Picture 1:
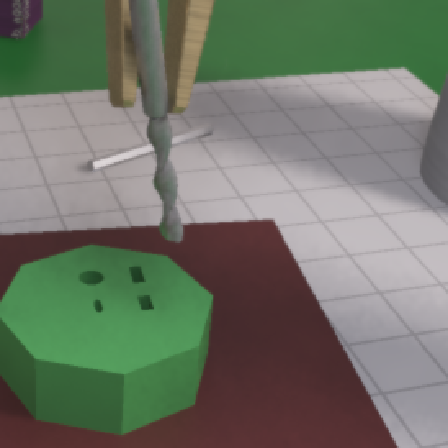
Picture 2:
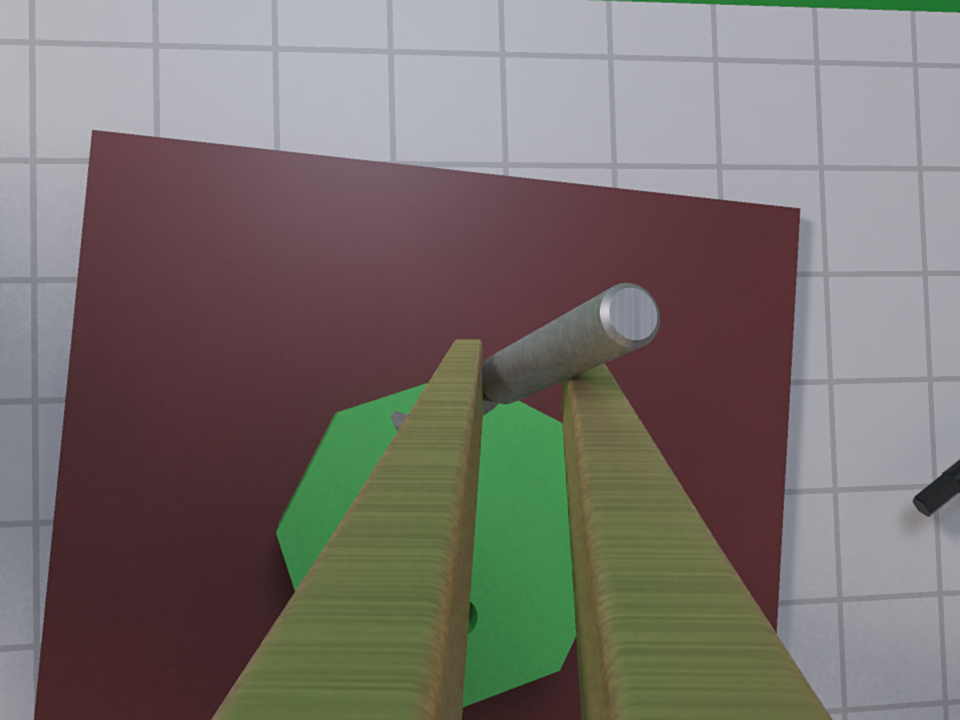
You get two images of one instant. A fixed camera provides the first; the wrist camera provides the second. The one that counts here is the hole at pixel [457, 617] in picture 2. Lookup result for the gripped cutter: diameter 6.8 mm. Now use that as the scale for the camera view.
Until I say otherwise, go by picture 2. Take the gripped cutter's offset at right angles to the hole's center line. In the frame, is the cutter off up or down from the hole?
up
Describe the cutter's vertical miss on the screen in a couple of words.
Too far up
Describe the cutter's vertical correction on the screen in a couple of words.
Move it down
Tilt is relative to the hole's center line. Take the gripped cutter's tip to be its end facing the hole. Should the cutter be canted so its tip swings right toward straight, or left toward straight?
Right
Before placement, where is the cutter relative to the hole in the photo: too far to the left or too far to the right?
It's too far to the left.
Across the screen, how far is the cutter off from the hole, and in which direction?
14.2 mm to the left
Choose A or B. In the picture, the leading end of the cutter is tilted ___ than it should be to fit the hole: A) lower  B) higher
A
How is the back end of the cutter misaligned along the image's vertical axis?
Tilted up
